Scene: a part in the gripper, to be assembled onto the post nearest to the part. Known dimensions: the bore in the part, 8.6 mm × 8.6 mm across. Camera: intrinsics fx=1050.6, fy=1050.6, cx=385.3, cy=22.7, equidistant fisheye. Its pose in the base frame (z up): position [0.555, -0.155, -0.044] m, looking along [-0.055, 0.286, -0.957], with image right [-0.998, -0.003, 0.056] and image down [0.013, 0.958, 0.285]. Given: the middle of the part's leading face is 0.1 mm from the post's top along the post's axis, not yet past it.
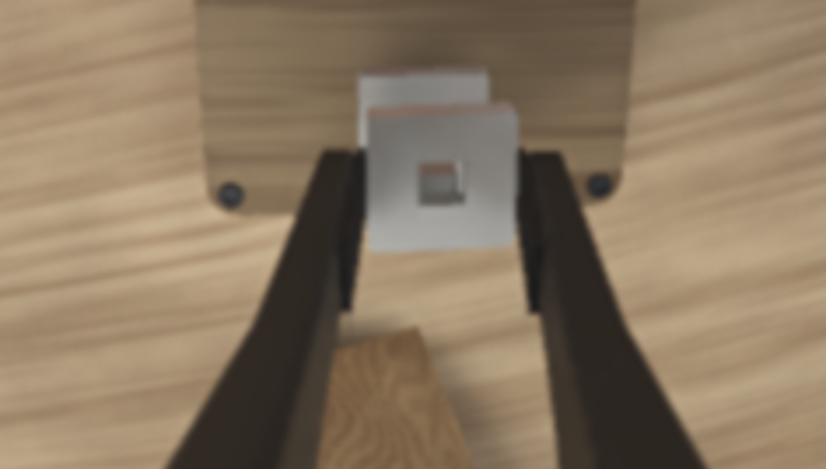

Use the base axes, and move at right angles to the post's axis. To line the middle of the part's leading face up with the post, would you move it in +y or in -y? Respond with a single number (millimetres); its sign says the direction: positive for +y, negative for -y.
5
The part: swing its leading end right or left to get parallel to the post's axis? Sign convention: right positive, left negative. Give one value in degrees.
0.0
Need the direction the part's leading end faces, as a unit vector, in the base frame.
[0.00, 0.00, -1.00]
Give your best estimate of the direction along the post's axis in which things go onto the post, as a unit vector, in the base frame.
[0.00, 0.00, -1.00]
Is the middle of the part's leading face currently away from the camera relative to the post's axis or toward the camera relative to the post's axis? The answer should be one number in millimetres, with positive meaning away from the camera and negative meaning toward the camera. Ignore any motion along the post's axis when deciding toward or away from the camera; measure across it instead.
-4
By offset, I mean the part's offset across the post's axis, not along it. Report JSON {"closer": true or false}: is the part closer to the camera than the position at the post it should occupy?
{"closer": true}
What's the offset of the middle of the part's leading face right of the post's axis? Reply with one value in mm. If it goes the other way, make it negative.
1
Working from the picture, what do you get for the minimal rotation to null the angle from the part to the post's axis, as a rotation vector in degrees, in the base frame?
[0, 0, 0]
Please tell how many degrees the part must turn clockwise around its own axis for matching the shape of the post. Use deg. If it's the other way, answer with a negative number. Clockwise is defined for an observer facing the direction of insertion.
0.7
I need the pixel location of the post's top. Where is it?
(437, 194)
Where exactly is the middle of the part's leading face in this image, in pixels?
(439, 171)
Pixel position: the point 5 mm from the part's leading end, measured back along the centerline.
(441, 183)
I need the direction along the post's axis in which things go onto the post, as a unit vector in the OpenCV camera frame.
[-0.06, -0.29, 0.96]
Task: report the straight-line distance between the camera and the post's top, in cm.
19.6 cm
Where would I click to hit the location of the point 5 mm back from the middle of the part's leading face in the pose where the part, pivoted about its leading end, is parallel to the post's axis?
(441, 183)
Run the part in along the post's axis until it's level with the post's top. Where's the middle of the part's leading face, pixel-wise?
(439, 171)
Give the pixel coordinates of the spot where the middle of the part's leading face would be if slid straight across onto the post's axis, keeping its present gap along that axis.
(437, 194)
